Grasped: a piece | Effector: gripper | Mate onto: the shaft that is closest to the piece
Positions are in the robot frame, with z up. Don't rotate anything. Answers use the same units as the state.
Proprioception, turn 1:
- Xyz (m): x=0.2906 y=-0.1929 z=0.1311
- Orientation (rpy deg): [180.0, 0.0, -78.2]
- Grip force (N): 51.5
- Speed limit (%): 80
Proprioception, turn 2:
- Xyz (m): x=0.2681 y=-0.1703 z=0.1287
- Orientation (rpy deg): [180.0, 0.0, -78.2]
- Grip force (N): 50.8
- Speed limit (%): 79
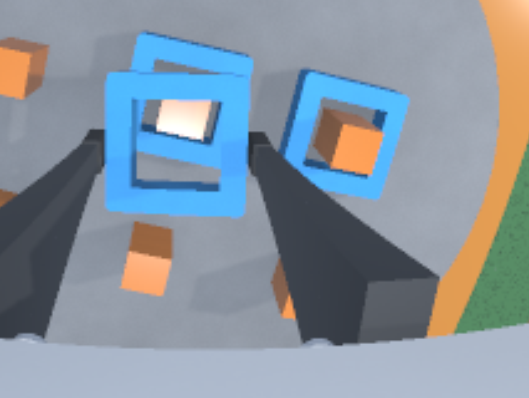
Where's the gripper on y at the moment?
-0.1703
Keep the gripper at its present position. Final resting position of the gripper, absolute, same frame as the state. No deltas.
x=0.2681 y=-0.1703 z=0.1287
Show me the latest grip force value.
50.8 N
